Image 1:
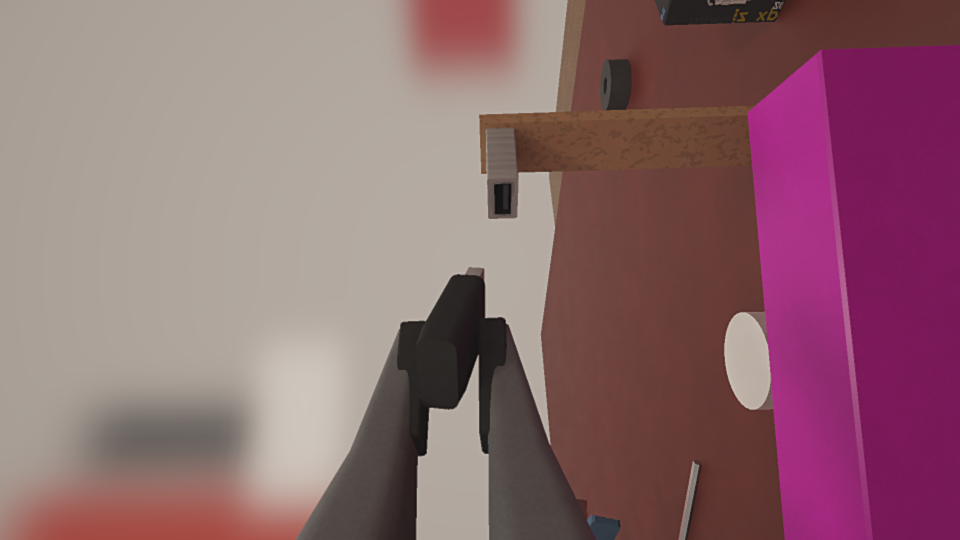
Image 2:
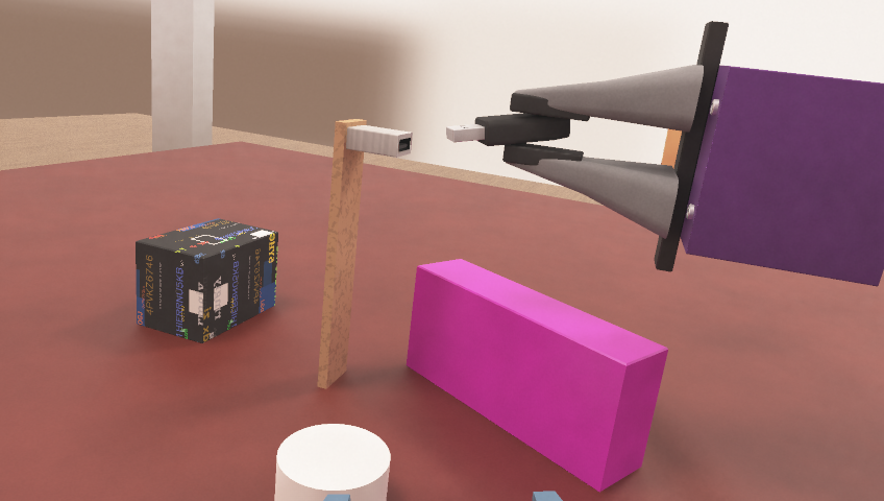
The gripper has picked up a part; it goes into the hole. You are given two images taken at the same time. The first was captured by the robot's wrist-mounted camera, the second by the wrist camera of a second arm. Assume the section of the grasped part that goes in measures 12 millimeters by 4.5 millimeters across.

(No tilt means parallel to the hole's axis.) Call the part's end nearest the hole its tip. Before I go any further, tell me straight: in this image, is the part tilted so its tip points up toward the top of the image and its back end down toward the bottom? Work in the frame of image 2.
No
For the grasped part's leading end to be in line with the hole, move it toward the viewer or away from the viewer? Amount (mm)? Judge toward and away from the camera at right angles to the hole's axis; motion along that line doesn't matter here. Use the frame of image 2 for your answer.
Away, 13.1 mm
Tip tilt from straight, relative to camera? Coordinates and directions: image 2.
29° toward the camera.
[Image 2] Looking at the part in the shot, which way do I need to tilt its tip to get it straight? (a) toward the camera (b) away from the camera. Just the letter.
b
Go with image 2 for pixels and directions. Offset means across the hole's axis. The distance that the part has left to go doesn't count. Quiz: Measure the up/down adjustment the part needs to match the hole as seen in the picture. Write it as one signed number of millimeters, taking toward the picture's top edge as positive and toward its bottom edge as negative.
-6.4 mm
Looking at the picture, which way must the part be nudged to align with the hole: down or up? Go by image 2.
Down
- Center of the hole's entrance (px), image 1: [502, 199]
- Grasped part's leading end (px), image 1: [476, 286]
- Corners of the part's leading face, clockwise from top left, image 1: [468, 266], [484, 267], [484, 306], [469, 305]
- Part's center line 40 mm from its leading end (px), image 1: [441, 365]
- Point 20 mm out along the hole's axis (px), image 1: [505, 253]
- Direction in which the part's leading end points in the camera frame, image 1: [0.18, -0.39, 0.90]
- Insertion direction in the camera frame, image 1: [-0.01, -0.80, 0.60]
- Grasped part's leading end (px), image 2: [449, 134]
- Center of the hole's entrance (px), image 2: [404, 144]
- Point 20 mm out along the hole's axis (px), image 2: [452, 152]
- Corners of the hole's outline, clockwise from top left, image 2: [399, 139], [410, 137], [409, 149], [398, 152]
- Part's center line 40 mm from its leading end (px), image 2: [552, 125]
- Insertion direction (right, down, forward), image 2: [-0.95, -0.19, 0.26]
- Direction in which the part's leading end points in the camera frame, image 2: [-0.98, 0.12, -0.18]
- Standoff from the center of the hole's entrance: 21.7 mm
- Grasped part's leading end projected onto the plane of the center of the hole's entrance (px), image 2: [395, 126]
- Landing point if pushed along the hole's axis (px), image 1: [476, 228]
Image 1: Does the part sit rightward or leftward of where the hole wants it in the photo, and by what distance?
Leftward, 8.1 mm
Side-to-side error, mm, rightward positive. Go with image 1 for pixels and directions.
-8.1 mm
